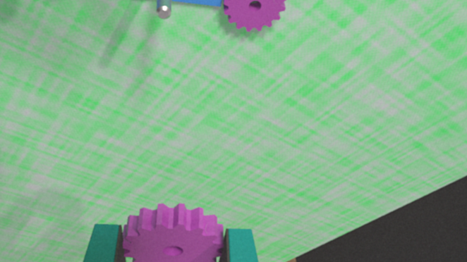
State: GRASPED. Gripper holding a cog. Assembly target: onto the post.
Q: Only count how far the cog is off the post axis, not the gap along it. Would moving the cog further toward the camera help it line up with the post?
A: Yes

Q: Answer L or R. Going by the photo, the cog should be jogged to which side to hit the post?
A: L

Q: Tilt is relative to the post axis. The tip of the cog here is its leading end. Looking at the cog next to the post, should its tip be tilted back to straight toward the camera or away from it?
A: Its tip should be tilted back toward the camera.
